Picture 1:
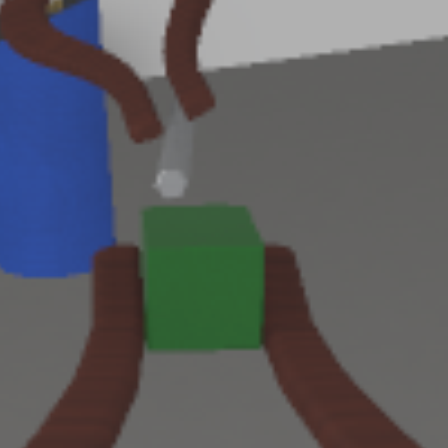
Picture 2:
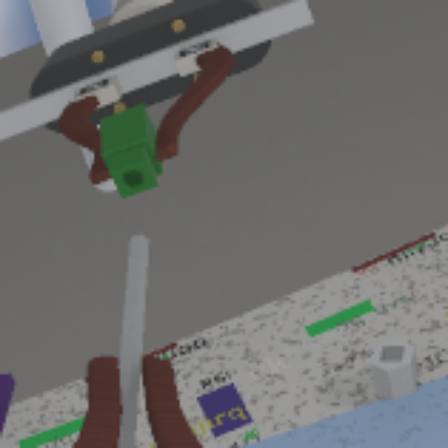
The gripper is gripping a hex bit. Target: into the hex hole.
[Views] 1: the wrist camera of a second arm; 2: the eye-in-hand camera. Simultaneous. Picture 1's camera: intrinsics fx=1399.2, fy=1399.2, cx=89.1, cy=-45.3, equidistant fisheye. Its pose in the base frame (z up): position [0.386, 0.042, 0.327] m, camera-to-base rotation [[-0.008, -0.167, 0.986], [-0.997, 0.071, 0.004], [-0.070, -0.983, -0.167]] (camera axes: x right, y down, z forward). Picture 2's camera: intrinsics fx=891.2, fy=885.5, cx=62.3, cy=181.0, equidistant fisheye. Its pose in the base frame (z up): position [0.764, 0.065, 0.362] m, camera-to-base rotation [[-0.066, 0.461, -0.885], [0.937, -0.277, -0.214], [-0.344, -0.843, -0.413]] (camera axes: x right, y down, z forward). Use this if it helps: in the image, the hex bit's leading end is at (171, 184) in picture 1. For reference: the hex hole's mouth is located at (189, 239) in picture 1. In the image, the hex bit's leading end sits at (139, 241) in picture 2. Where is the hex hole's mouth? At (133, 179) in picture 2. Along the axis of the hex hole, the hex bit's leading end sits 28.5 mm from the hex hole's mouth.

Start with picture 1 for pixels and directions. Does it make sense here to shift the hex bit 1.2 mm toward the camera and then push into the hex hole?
Not yet. That move goes the wrong way. Swing the hex bit's tail end 5.2 degrees left, pivoting on its tip. Turn it 3.4 degrees counterclockwise, as seen from its tail end. Shift the hex bit 1.2 mm away from the camera. Then slide it straight in.
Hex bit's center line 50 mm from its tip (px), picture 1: (181, 124)
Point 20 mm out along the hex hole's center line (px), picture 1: (179, 204)
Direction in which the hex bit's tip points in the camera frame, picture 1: [-0.09, 0.06, -0.99]
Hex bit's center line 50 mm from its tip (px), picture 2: (125, 403)
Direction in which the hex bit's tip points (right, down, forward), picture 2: [0.11, -0.58, 0.81]
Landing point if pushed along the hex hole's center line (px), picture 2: (134, 175)
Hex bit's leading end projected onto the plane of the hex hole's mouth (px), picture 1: (184, 231)
